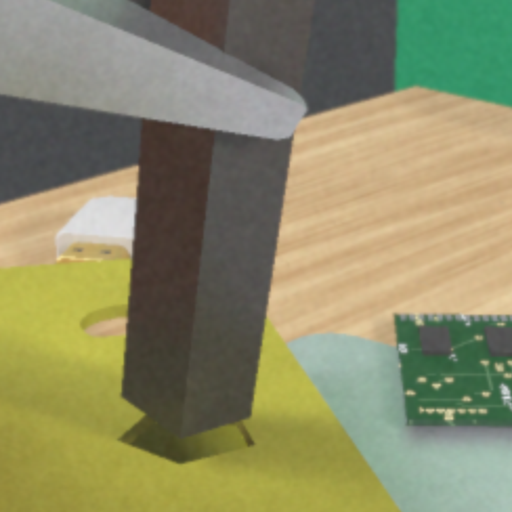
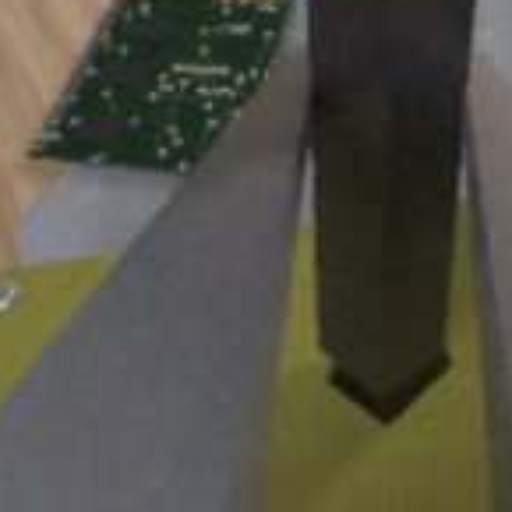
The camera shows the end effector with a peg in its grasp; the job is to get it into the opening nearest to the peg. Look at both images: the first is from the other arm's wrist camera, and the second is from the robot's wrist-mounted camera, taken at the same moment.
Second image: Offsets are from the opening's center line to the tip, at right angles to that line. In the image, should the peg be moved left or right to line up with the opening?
Left

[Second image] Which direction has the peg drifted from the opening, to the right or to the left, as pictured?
It has drifted to the right.

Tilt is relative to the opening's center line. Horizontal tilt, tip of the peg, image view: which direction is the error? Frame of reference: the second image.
Left

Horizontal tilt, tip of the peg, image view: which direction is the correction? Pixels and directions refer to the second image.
Right

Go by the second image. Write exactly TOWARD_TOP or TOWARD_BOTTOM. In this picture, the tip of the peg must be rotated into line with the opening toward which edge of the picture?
TOWARD_TOP

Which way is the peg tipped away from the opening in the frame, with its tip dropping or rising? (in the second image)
dropping
